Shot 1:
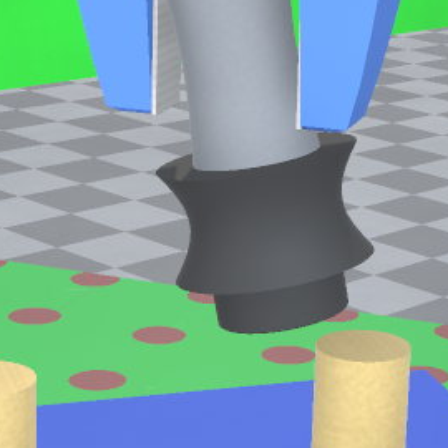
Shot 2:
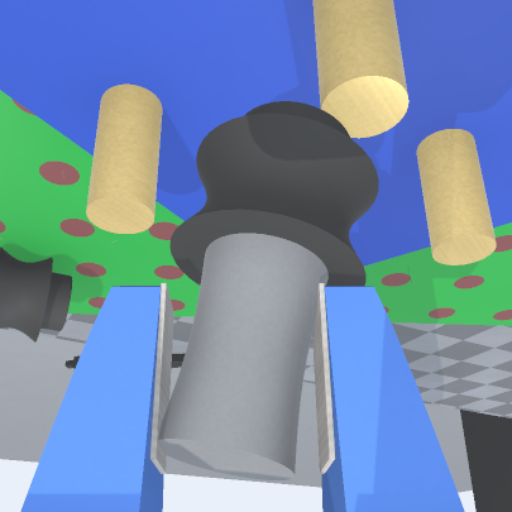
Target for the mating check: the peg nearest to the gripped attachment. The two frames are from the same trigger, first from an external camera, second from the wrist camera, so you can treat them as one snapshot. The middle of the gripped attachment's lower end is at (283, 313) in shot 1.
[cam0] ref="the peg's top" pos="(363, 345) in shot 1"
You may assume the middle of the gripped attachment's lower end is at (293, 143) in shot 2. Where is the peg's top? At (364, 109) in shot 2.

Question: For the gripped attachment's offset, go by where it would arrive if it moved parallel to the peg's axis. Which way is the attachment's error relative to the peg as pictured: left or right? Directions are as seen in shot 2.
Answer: Left
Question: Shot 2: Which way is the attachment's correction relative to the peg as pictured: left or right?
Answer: Right
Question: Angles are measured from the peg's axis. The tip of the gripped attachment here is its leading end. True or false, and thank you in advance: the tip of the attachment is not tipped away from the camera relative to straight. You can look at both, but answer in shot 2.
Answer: False
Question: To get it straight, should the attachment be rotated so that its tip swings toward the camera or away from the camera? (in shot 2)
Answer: Toward the camera
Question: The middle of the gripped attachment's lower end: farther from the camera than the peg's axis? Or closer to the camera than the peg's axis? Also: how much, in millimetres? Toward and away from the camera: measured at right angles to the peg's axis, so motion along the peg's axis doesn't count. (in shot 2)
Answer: 1.1 mm farther
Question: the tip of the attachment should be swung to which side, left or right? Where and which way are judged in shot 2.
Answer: left
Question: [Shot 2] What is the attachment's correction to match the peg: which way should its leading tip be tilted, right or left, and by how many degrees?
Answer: Left, 12 degrees
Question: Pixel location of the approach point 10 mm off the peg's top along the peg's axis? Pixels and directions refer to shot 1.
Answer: (366, 287)
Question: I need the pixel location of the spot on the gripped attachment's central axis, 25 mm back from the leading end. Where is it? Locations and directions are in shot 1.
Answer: (258, 163)
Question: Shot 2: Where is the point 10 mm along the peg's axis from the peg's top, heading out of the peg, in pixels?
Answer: (369, 153)
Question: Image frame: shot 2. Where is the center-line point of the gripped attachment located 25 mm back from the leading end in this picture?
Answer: (267, 261)
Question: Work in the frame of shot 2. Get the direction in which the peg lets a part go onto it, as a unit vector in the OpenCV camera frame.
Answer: [0.00, -0.90, 0.43]
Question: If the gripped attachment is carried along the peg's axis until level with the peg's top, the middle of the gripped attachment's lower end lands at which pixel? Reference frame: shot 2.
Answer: (292, 122)
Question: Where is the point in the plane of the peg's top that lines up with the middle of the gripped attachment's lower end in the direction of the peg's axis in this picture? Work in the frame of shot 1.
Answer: (282, 342)
